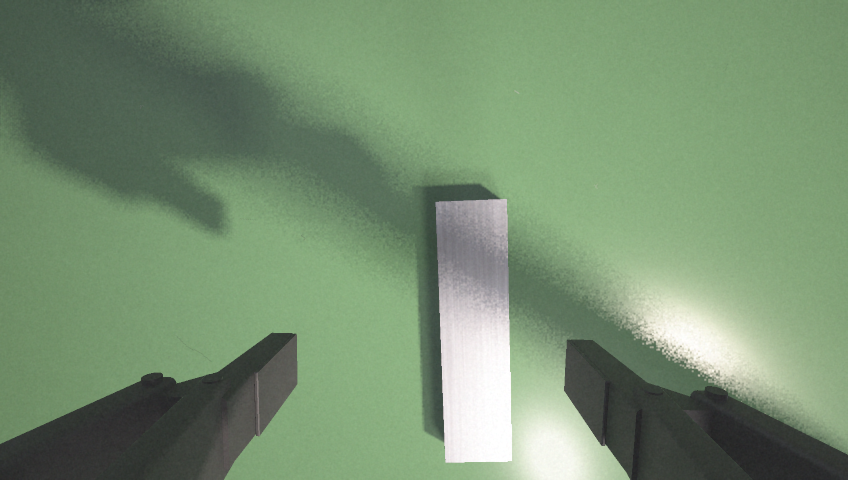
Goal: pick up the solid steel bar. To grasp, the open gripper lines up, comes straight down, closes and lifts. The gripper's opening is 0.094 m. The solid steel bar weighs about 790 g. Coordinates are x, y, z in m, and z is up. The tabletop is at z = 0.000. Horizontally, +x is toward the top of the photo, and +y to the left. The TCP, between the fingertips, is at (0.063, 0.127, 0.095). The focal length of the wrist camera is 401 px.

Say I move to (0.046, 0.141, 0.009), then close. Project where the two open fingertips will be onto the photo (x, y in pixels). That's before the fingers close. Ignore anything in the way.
(323, 327) and (488, 331)

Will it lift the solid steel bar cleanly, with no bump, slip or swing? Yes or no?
No

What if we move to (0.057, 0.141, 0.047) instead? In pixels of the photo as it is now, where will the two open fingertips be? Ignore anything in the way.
(301, 331) and (499, 335)

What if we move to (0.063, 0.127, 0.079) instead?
(310, 343) and (552, 348)
